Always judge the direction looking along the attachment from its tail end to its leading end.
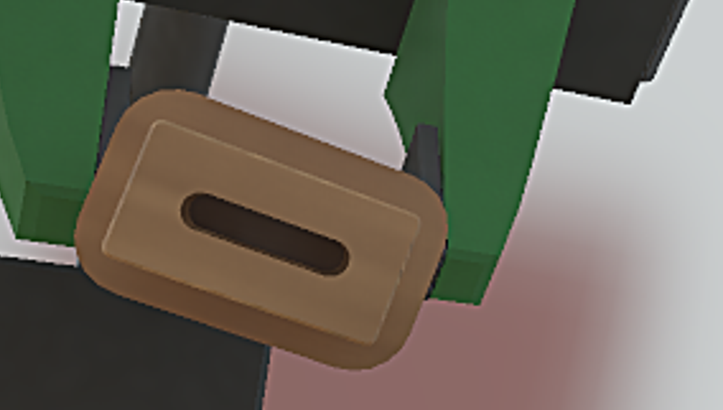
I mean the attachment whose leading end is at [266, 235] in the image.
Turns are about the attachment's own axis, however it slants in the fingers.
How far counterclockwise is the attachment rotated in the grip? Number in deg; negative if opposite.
11.6
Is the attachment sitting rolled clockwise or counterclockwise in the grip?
Counterclockwise
